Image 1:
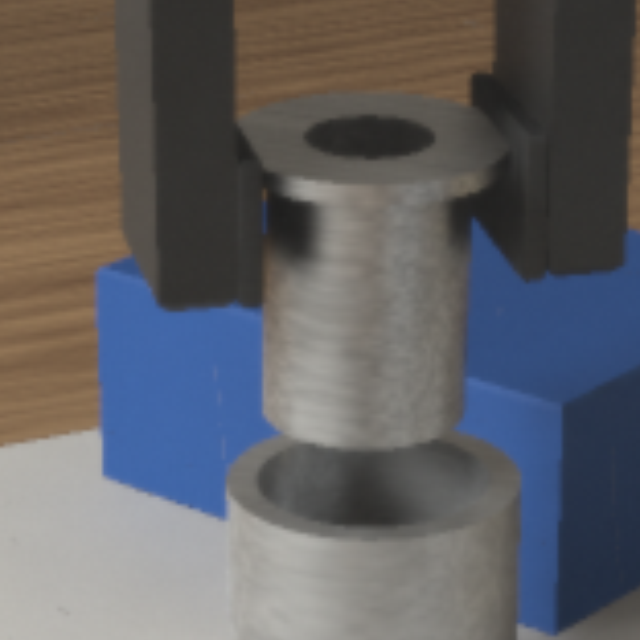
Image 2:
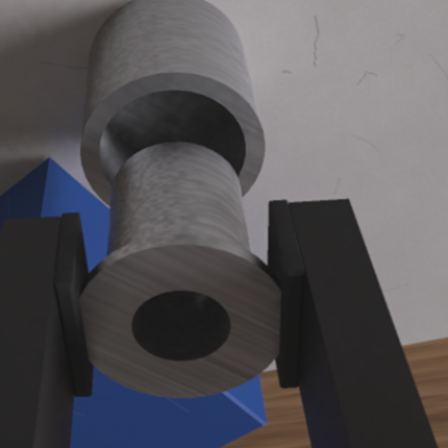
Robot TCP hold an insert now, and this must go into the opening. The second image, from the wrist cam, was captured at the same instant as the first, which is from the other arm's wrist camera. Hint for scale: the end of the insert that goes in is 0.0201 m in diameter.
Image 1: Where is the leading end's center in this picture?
[363, 408]

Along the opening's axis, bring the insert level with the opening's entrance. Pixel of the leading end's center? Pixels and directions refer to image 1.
[362, 462]

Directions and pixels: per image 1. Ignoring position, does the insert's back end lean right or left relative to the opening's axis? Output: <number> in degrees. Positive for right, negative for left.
1.2

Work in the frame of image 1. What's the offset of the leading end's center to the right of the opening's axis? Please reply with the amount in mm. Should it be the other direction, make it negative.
-1.0

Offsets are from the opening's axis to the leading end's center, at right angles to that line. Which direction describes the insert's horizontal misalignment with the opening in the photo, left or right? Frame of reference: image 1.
Left

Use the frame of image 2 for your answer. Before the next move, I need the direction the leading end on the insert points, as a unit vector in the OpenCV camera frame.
[0.05, -0.57, 0.82]

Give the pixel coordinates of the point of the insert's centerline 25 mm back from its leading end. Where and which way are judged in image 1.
[369, 166]

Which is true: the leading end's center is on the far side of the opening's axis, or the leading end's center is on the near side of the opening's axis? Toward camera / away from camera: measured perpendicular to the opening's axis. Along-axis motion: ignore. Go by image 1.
far side

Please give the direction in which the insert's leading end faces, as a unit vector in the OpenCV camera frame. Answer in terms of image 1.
[0.01, 0.87, 0.49]

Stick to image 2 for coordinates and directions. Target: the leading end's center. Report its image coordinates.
[175, 196]

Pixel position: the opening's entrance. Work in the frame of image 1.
[373, 478]

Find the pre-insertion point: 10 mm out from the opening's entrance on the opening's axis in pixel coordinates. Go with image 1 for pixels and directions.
[373, 384]

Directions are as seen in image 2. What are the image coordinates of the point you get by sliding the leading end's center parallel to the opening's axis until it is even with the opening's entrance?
[174, 174]

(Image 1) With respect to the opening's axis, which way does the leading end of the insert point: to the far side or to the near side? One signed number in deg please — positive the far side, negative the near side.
0.6

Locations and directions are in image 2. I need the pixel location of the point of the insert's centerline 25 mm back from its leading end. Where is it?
[180, 310]

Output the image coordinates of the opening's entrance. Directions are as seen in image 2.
[172, 154]

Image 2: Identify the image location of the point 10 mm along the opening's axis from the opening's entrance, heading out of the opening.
[174, 191]
